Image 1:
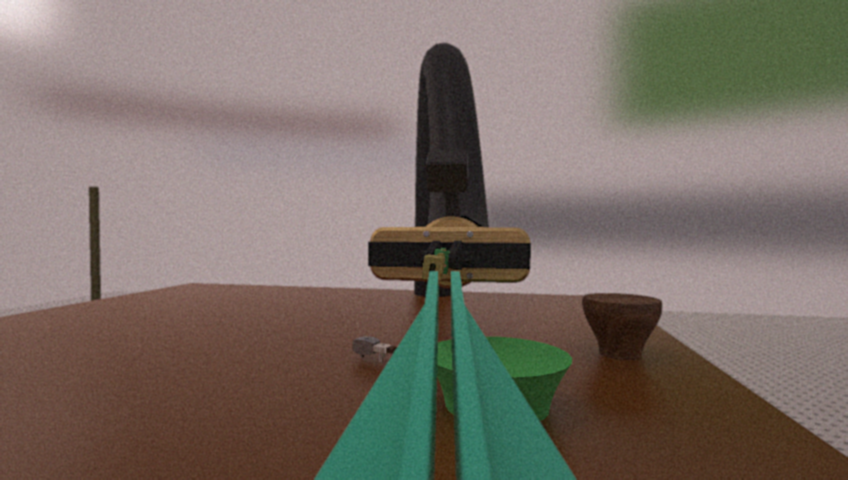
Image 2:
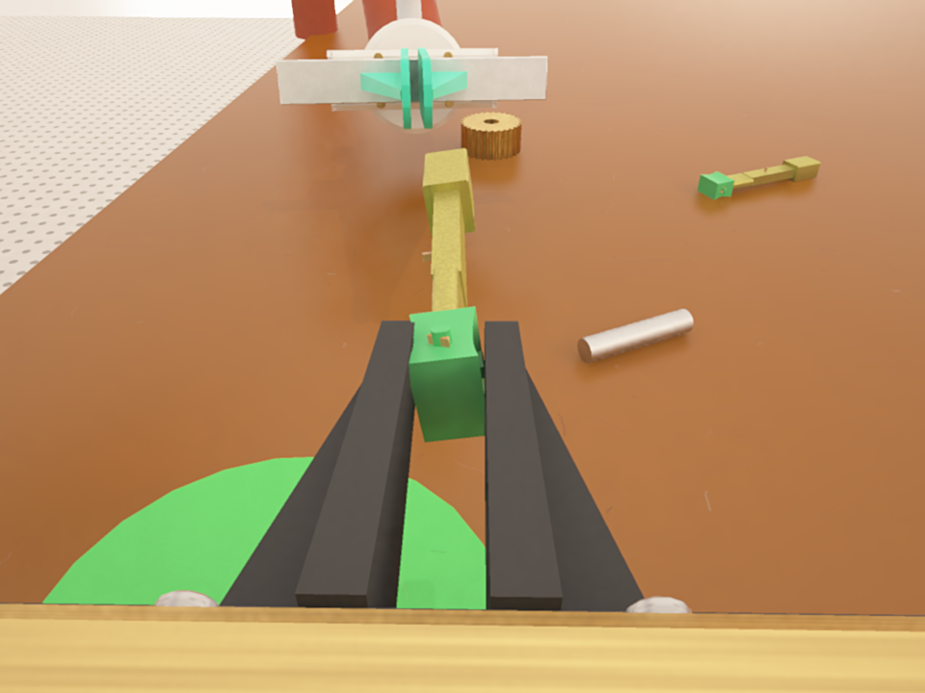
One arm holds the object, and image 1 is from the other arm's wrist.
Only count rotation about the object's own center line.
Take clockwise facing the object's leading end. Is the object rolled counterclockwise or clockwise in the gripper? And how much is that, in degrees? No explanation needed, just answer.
clockwise, 7°

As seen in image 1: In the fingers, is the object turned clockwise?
yes

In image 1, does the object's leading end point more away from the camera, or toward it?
toward
